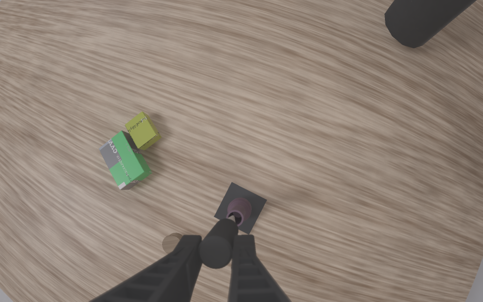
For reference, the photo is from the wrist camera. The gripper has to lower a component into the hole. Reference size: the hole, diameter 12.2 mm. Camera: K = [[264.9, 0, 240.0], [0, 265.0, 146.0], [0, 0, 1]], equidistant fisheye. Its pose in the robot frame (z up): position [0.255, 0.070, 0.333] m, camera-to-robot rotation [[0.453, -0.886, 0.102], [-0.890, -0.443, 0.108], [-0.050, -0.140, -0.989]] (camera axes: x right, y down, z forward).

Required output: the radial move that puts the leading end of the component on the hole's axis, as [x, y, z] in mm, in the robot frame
[-5.0, -1.7, 0.0]
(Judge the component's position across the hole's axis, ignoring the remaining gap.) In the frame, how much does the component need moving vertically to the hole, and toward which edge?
5.3 mm, toward the bottom edge
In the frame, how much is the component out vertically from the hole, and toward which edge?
5.3 mm, toward the top edge
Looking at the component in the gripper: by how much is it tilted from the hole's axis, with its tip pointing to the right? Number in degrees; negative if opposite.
-0.5
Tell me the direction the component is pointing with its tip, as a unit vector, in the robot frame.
[0.01, 0.02, -1.00]
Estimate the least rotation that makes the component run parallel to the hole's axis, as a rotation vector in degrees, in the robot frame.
[-1, 1, 0]
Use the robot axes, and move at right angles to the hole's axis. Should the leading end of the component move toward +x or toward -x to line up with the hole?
-x
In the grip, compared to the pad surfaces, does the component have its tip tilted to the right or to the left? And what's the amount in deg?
Right, 1.5°
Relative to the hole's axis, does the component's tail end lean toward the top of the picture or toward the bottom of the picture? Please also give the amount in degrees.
Down, 1.0°
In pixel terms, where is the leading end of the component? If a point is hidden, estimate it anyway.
(233, 216)
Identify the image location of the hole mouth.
(234, 218)
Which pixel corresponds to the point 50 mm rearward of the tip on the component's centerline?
(227, 228)
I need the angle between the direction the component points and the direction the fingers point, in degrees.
7.7°
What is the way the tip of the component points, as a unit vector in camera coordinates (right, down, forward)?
[0.04, 0.12, 0.99]
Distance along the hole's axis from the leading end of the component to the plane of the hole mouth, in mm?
Hard to tell from nearly end-on: about 14 to 38 mm. A side view would help.
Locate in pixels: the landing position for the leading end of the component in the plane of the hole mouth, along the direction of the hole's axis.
(235, 212)
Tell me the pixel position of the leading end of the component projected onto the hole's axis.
(232, 223)
